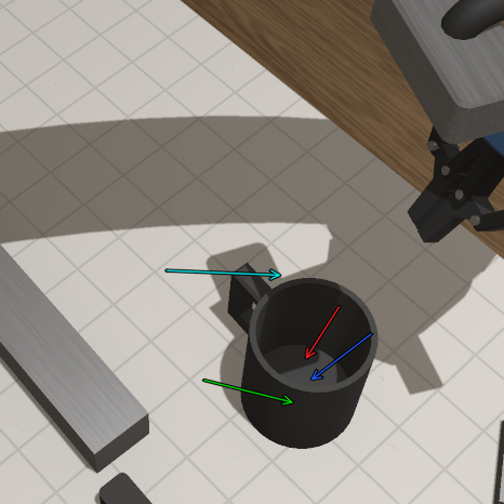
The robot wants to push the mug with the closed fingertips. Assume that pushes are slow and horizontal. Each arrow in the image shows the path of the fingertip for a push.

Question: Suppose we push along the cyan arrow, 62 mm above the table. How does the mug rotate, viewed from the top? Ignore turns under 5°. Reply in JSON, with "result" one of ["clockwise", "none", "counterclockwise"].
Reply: {"result": "clockwise"}
